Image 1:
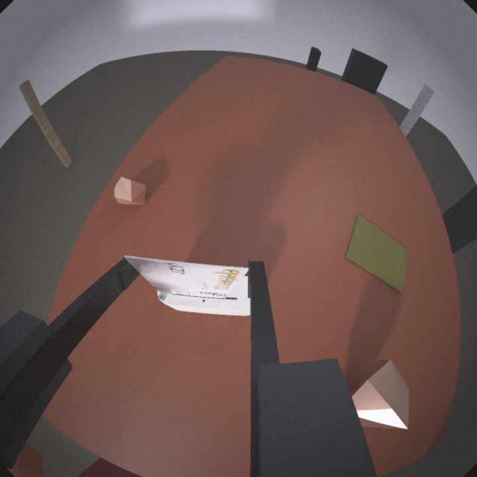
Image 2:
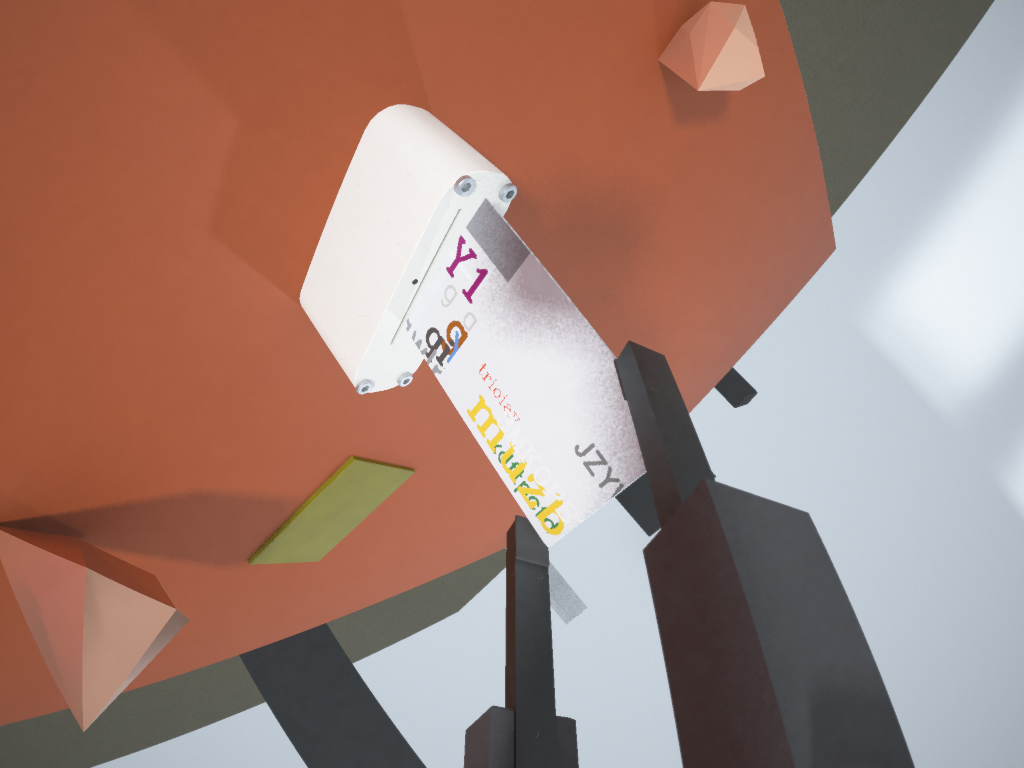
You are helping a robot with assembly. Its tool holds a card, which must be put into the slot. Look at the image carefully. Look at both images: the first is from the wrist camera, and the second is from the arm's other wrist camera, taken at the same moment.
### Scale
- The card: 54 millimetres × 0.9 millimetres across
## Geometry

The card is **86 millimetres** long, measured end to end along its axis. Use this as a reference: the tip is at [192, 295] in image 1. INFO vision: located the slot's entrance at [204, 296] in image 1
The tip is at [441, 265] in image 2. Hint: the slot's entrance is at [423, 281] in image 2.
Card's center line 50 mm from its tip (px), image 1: [189, 282]
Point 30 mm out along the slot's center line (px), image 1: [200, 289]
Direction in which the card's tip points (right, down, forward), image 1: [-0.18, 0.42, 0.89]
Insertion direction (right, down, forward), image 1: [-0.07, 0.44, 0.90]
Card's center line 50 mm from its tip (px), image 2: [531, 393]
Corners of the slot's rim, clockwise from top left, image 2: [458, 210], [463, 210], [394, 343], [390, 344]
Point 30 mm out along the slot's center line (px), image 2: [477, 344]
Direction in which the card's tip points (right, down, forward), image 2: [-0.54, -0.78, 0.33]
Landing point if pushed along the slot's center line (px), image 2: [434, 257]
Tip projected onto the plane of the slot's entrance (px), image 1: [193, 296]

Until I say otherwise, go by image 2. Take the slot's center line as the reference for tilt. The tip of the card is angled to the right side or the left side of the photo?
It is angled to the right side.

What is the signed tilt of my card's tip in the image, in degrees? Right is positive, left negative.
6°

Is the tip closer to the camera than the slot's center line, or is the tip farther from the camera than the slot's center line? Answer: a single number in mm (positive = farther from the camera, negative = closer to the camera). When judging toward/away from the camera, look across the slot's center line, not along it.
-5.7

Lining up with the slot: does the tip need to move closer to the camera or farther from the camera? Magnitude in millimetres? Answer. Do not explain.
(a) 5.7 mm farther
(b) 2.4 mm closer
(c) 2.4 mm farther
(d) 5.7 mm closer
a

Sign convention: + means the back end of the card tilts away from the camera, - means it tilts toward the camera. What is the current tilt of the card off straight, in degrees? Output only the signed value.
+3

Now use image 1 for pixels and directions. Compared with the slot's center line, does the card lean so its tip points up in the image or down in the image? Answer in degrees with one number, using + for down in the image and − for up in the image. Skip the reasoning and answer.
-1

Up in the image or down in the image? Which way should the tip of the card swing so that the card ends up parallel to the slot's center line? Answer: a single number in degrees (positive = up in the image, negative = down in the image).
-1
